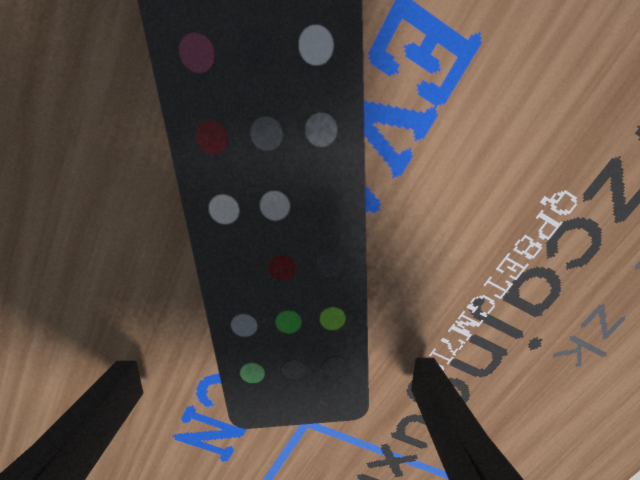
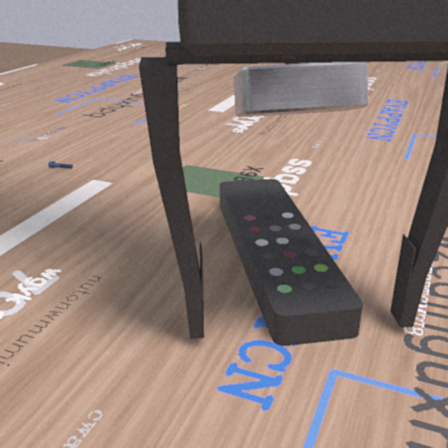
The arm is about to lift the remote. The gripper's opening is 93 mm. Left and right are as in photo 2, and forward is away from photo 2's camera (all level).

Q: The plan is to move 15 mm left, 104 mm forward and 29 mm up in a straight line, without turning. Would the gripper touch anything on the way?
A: No
